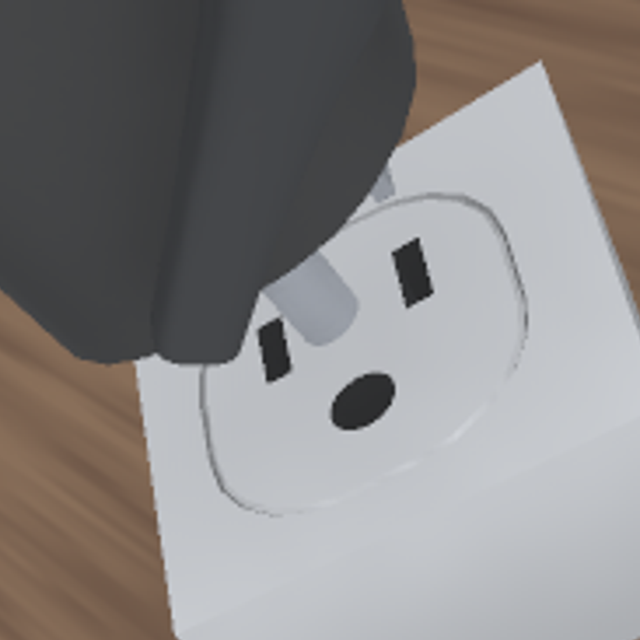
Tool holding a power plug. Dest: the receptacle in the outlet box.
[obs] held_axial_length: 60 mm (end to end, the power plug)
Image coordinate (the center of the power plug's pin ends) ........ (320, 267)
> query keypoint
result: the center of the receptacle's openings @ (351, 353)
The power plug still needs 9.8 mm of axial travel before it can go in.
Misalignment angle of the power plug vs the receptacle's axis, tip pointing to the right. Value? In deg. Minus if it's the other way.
6
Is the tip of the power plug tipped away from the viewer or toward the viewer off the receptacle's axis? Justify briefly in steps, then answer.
If it were straight, the power plug would be seen about 51° from end-on
It's seen about 47° from end-on
Its top leans 51 - 47 = 4° toward the viewer, so its tip points away from the viewer
So: away
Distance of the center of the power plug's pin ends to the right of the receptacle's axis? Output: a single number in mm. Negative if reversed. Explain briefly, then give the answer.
Tip at (320, 267), receptacle at (351, 353)
Gap along the axis ≈ 9.8 mm
Pushed straight in, it lands at (366, 345)
Its miss has a component of 17.2 px to the right
Scale that way ≈ 12.98 px/mm
Offset = 17.2 / 12.98 = 1.3 mm
So: 1.3
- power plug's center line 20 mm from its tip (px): (190, 109)
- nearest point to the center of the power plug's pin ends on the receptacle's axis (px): (304, 276)
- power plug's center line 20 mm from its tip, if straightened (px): (208, 79)
